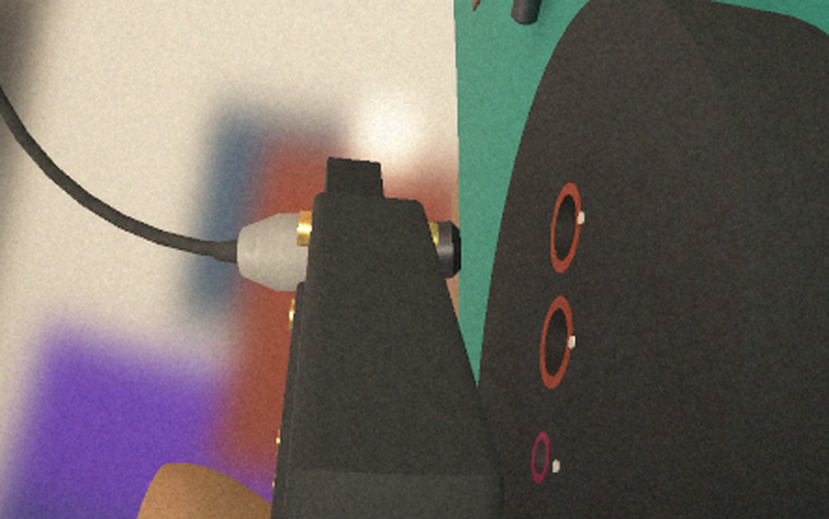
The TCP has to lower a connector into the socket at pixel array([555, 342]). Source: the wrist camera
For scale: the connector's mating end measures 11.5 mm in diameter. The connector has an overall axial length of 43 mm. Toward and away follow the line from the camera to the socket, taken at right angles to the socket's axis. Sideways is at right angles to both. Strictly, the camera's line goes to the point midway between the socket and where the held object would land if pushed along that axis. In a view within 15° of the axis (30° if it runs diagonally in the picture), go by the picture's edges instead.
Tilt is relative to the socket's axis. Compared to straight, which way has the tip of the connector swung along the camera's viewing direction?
Toward the camera
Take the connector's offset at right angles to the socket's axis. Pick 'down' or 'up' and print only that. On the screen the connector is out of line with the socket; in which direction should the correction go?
down
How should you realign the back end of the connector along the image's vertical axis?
Tilt it up
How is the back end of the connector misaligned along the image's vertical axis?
Tilted down
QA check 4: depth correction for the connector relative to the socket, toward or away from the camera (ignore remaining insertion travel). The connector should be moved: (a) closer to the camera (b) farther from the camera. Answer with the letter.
a
